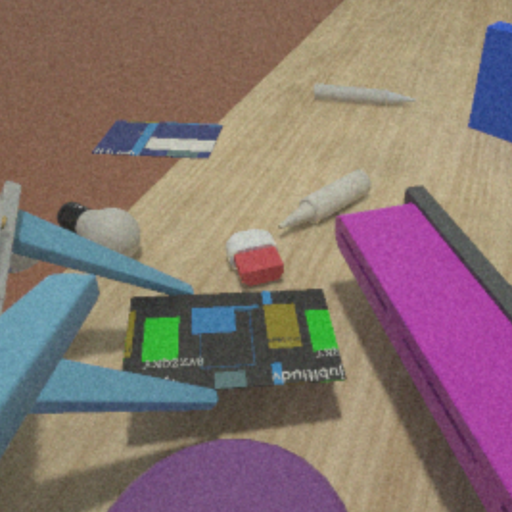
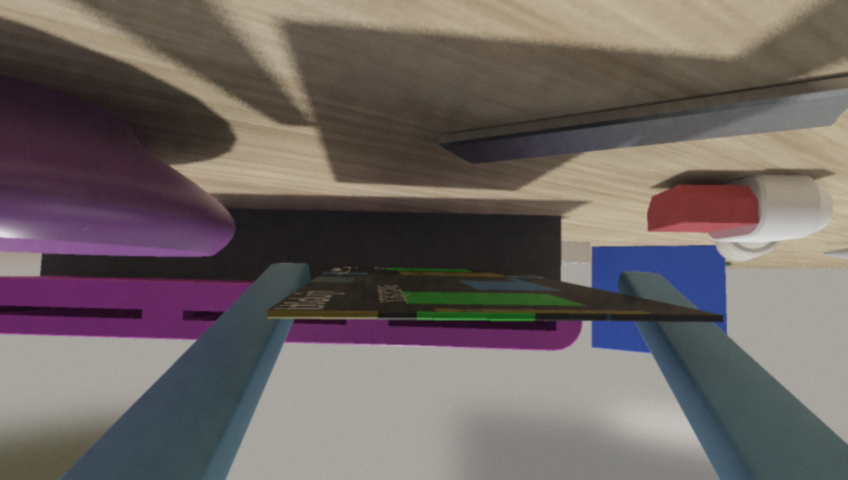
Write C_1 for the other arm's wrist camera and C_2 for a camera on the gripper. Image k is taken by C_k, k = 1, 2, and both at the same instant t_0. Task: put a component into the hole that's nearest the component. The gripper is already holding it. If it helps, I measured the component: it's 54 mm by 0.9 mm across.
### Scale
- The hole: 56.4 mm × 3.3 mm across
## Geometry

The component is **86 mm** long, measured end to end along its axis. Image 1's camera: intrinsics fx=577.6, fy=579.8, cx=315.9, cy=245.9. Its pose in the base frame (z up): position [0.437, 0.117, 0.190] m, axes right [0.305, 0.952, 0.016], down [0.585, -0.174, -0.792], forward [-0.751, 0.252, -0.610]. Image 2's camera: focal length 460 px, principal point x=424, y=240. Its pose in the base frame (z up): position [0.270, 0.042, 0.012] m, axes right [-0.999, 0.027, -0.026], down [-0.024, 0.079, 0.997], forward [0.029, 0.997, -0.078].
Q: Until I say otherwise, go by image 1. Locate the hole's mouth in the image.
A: x=361, y=268
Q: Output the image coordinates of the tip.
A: x=333, y=330
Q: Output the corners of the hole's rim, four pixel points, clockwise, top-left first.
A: x=340, y=229, x=387, y=308, x=386, y=314, x=340, y=235
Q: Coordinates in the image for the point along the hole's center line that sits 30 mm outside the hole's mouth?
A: x=296, y=281
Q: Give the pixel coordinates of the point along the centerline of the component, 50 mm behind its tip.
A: x=215, y=337
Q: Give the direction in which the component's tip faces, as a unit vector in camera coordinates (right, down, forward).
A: [0.98, -0.03, 0.18]
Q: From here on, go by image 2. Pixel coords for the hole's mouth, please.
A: x=472, y=323
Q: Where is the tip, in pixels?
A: x=423, y=270
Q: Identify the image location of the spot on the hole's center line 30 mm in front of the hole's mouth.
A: x=480, y=334
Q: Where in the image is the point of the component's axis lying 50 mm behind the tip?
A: x=453, y=286
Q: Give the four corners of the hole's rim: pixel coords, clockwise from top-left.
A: x=388, y=316, x=556, y=321, x=556, y=331, x=388, y=326
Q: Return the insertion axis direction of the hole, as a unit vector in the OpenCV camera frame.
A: [0.03, 0.08, 1.00]
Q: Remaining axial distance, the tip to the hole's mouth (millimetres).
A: 18.1 mm
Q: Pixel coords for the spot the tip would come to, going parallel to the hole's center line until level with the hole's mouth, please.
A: x=424, y=270
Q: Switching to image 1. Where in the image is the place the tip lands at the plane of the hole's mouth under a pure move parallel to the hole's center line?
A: x=372, y=321
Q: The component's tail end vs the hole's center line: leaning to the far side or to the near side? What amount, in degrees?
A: Far side, 3°
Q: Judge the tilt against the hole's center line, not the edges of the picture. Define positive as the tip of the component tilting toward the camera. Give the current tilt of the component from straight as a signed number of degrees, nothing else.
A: 3
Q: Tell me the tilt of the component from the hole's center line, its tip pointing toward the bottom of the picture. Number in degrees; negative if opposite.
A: +9
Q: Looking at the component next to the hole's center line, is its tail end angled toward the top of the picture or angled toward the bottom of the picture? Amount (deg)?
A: Up, 9°
